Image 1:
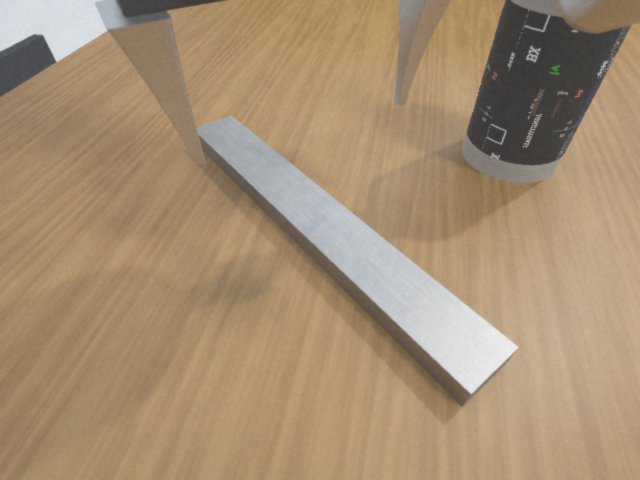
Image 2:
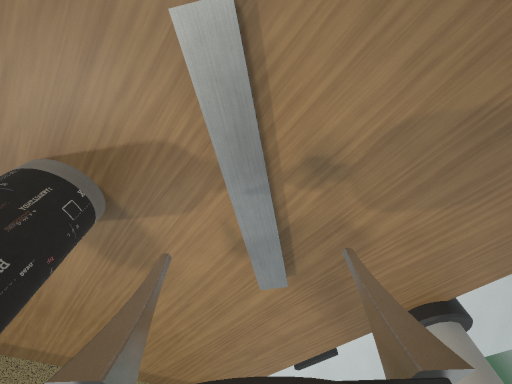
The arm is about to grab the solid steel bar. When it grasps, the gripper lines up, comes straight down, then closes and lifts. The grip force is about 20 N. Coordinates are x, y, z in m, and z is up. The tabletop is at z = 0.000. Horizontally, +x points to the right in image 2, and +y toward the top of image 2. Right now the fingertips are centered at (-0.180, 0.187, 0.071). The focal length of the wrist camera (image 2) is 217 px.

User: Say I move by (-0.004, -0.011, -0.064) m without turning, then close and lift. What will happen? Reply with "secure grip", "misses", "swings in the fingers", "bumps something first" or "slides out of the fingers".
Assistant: secure grip
